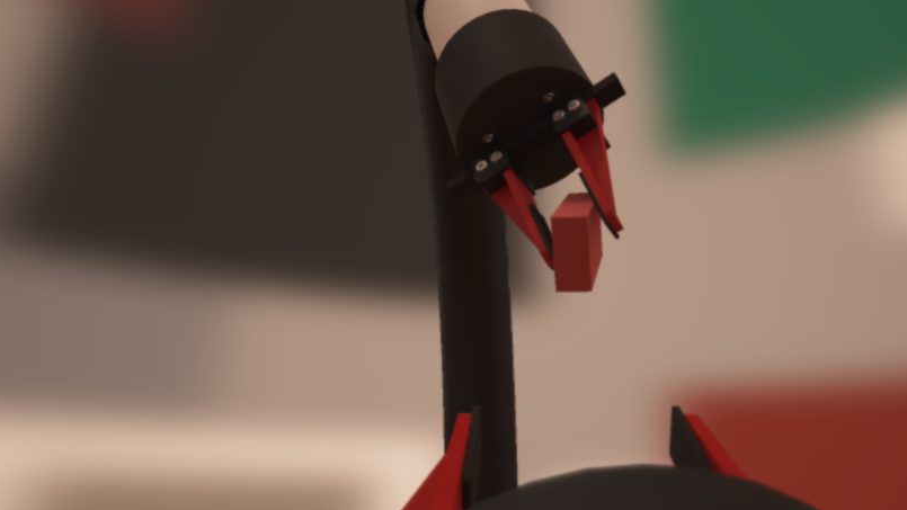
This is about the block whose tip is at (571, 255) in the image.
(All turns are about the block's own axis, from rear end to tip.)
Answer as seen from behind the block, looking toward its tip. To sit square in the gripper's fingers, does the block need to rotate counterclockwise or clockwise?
clockwise
